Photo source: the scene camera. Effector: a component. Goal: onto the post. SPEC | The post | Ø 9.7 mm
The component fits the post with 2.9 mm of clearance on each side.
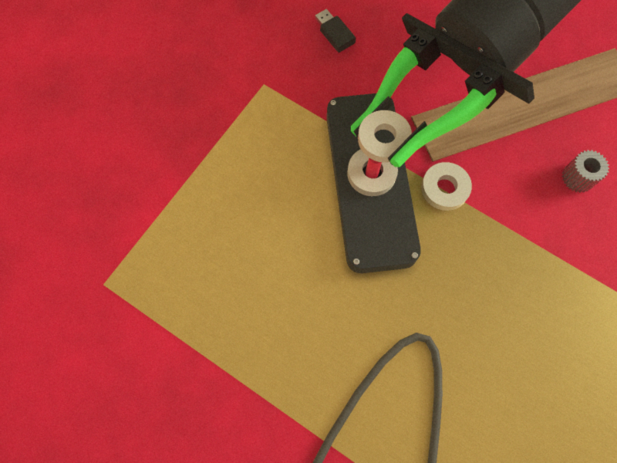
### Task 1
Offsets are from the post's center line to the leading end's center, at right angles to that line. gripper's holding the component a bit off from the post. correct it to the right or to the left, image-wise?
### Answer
to the left
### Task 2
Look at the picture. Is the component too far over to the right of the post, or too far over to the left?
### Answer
right
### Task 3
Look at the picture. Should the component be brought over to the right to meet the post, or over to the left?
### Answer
left
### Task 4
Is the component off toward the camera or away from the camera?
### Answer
away from the camera
